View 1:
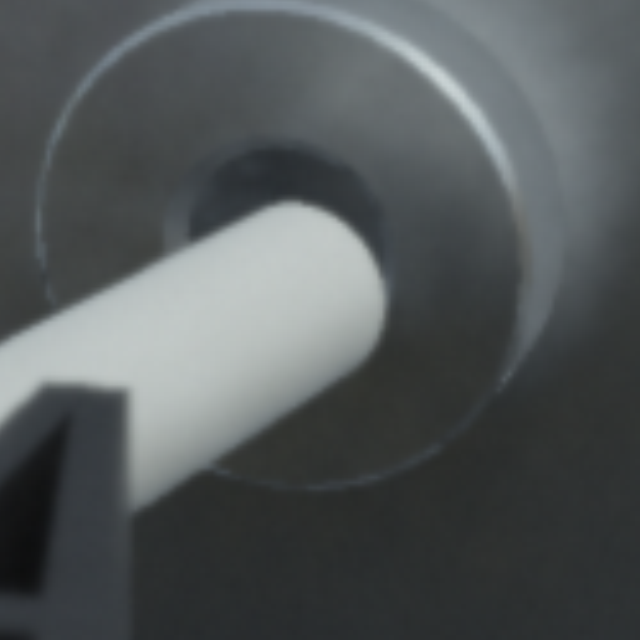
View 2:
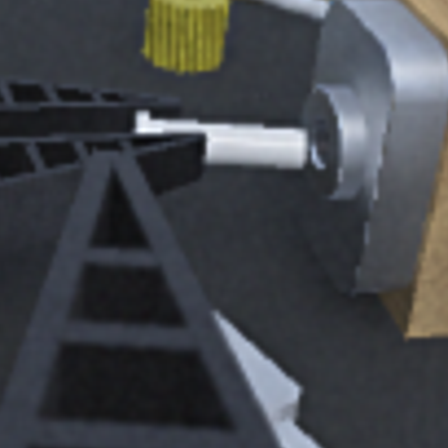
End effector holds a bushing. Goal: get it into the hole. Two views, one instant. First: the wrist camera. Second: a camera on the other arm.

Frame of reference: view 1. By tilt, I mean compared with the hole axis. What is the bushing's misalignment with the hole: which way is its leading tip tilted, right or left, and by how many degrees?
Right, 11 degrees

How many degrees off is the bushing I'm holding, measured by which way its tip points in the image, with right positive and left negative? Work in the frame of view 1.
11°

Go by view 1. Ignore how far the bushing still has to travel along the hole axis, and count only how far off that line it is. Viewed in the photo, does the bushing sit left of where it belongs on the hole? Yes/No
No

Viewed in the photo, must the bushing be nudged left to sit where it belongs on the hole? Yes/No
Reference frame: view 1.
Yes
